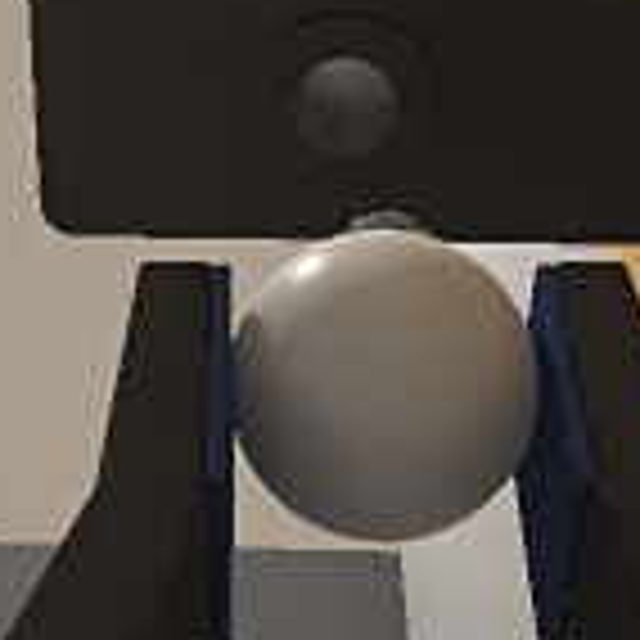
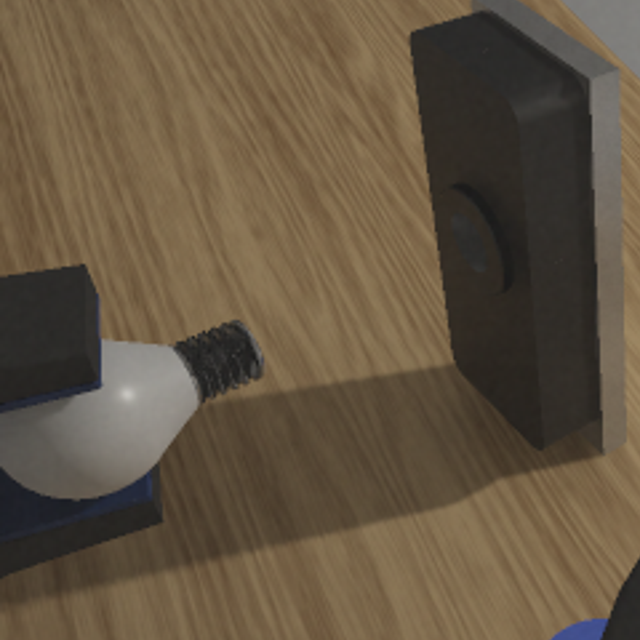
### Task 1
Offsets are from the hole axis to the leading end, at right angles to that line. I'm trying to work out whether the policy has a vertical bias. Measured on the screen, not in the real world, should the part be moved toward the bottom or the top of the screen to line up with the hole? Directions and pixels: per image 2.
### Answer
Top

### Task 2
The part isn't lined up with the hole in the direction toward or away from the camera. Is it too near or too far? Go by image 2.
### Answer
Too far

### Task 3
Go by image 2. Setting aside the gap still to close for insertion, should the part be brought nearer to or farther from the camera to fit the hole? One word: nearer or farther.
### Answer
nearer

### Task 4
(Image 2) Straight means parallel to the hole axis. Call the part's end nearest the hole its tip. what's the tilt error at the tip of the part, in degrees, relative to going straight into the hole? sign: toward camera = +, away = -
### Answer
-5°

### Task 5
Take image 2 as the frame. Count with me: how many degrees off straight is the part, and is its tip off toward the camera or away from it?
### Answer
5 degrees, away from the camera.
